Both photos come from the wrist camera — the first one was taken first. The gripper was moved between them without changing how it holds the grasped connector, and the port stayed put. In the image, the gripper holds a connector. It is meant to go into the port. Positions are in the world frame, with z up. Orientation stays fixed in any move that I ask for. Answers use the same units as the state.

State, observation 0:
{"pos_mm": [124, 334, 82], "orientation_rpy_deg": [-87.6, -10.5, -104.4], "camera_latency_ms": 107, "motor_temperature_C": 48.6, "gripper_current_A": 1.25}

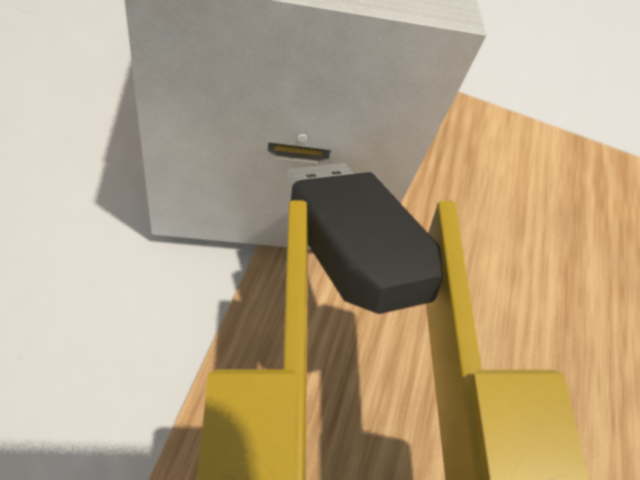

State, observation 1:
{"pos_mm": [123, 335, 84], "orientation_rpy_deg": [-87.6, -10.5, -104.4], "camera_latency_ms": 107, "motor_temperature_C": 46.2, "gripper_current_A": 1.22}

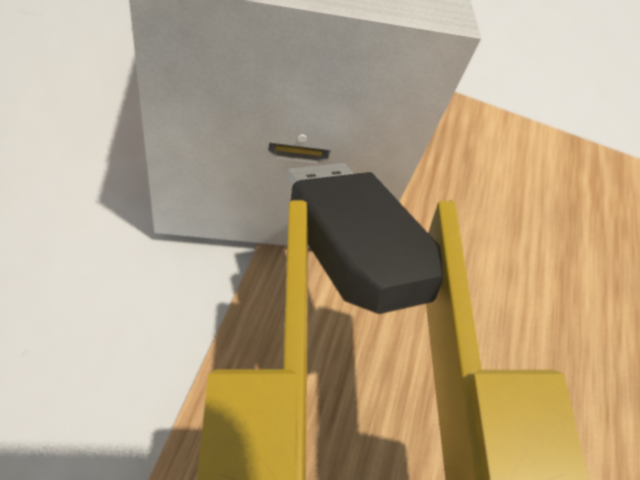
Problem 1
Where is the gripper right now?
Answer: [123, 335, 84]

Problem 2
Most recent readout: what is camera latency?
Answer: 107 ms

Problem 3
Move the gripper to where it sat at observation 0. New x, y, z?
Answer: [124, 334, 82]
